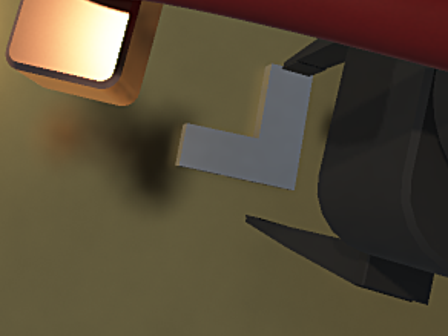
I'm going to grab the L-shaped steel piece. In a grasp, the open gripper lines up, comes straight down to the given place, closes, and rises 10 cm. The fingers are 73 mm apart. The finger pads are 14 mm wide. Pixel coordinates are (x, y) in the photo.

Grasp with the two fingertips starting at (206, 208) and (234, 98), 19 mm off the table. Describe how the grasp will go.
The fingers miss it, and close on air.
